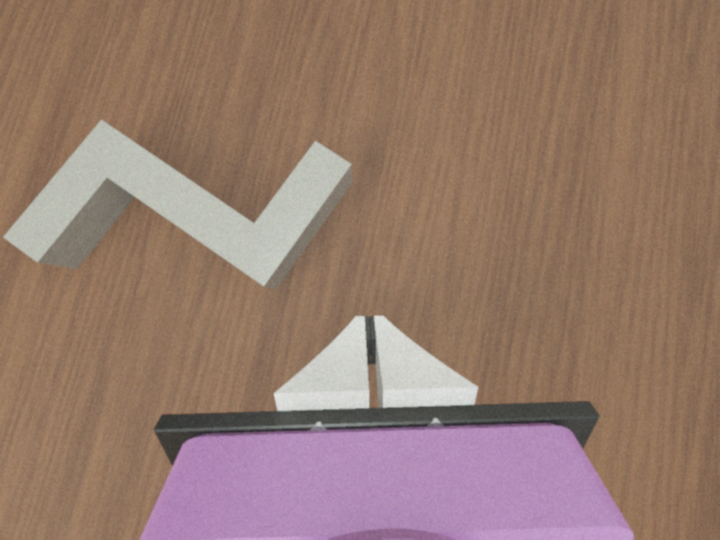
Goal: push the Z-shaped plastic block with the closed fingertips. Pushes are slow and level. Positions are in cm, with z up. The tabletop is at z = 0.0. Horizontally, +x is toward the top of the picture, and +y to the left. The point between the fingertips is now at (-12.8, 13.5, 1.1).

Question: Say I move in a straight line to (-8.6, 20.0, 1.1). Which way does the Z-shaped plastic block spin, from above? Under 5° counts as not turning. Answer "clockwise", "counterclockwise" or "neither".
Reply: neither

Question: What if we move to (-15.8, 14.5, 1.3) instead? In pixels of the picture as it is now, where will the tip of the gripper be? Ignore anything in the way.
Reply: (344, 398)

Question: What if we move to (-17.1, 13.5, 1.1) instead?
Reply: (369, 431)

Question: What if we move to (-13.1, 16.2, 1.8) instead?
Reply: (304, 335)
